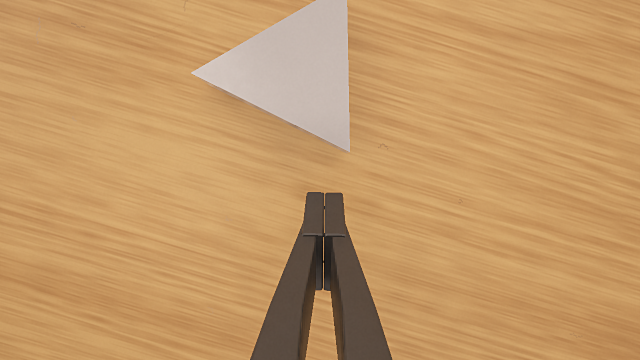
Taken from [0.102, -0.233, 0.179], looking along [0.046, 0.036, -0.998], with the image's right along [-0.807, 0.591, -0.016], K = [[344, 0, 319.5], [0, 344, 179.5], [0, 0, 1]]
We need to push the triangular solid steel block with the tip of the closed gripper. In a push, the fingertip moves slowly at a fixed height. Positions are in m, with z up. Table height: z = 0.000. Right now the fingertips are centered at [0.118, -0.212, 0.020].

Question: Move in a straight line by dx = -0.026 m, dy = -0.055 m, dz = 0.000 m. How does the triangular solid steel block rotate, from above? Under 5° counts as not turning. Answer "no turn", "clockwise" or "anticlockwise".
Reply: anticlockwise

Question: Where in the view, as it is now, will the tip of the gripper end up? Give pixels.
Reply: [298, 86]

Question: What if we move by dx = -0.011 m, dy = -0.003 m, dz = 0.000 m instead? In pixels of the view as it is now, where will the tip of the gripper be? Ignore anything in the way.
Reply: [339, 199]
